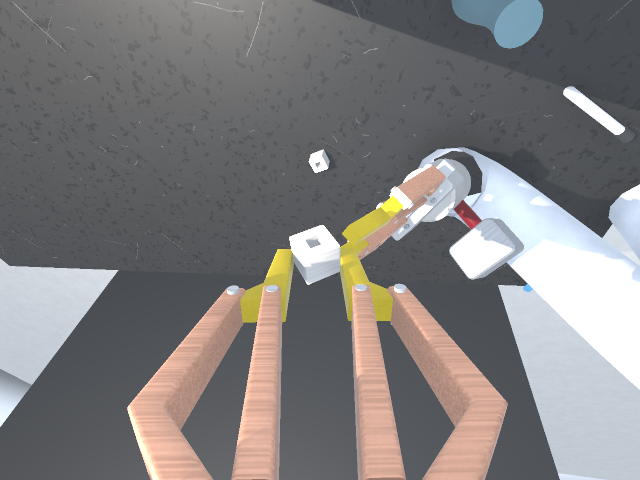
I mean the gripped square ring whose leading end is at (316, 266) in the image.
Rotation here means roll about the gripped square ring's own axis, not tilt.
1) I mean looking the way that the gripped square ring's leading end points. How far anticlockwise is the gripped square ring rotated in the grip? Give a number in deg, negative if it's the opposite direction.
25
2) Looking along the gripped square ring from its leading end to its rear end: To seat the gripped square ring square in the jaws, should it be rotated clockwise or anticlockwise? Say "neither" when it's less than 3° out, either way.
Anticlockwise
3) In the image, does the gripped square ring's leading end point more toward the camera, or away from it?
Away
